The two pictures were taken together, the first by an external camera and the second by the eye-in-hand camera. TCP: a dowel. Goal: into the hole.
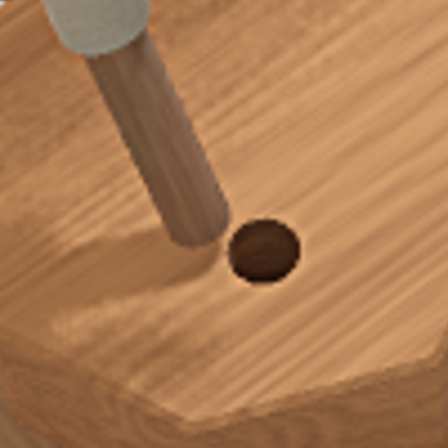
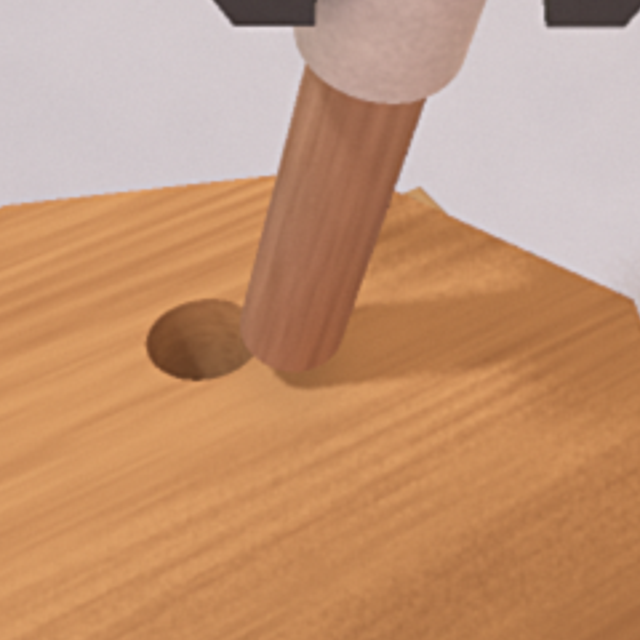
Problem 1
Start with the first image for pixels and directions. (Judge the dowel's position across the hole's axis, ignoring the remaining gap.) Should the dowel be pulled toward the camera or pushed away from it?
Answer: pulled
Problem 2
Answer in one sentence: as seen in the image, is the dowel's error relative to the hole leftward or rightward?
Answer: Its error is leftward.
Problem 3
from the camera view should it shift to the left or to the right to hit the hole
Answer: to the right
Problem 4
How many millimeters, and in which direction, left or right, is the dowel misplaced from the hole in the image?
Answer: 8.4 mm, left
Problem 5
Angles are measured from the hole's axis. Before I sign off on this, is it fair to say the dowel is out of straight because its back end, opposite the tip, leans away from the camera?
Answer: Yes
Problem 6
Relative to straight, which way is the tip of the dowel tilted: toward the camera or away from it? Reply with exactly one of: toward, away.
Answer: toward
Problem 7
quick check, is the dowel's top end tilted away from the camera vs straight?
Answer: yes
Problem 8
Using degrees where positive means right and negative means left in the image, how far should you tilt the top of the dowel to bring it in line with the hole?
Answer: 9°
